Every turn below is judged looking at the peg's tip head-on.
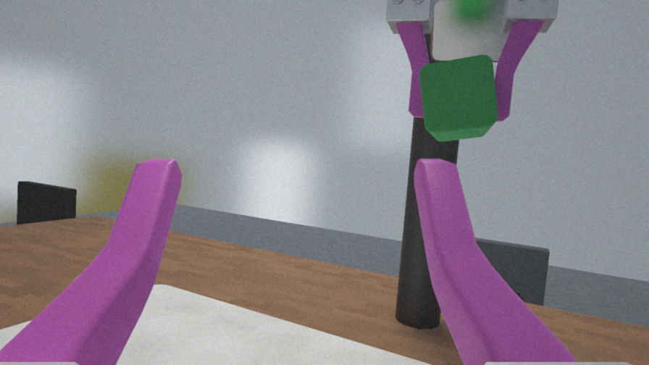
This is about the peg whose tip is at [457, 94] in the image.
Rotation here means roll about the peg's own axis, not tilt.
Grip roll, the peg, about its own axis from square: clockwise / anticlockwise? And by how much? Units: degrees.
Anticlockwise, 11.0 degrees
